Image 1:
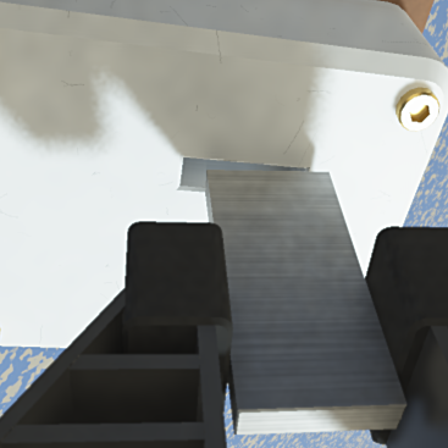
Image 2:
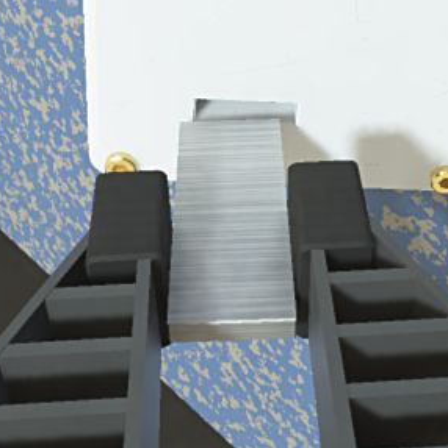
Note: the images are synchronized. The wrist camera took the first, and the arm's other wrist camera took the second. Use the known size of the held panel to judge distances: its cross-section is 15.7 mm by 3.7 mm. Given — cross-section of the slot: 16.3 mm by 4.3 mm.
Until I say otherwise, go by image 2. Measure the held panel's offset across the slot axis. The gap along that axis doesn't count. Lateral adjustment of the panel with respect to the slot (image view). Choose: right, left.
Right
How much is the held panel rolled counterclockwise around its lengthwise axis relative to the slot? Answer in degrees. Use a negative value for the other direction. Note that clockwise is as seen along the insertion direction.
5.2
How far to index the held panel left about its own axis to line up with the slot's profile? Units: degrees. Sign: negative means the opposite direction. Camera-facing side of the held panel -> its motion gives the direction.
-5.2
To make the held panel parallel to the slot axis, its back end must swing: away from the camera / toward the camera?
Away
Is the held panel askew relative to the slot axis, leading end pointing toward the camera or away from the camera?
Away
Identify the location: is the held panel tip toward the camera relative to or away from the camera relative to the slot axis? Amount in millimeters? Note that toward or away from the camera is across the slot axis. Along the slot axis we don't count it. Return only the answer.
Away, 1.1 mm
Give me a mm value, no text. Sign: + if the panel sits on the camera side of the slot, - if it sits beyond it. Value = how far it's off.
-1.1
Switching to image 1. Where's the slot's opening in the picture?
(243, 178)
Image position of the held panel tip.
(266, 182)
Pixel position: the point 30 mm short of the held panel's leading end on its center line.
(306, 357)
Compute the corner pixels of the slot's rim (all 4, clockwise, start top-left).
(183, 158), (306, 170), (298, 197), (179, 187)
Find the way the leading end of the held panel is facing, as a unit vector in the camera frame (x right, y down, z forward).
[-0.11, -0.73, 0.68]
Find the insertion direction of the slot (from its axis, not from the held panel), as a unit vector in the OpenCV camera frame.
[-0.13, -0.70, 0.70]
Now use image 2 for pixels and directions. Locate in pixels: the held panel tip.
(229, 128)
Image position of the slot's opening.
(246, 112)
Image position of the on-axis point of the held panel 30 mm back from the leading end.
(231, 280)
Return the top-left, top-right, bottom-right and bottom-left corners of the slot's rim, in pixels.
(196, 100), (298, 104), (295, 124), (195, 120)
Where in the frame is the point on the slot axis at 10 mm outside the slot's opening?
(247, 157)
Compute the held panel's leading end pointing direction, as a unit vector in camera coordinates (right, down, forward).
[-0.03, -0.53, 0.85]
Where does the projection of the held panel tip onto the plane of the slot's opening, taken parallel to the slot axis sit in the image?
(230, 118)
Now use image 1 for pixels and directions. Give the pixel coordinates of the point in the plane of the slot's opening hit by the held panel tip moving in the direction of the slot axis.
(264, 171)
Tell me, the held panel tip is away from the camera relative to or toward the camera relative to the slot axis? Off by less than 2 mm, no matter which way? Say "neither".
neither
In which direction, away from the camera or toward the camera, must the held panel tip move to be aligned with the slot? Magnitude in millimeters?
Away, 0.2 mm
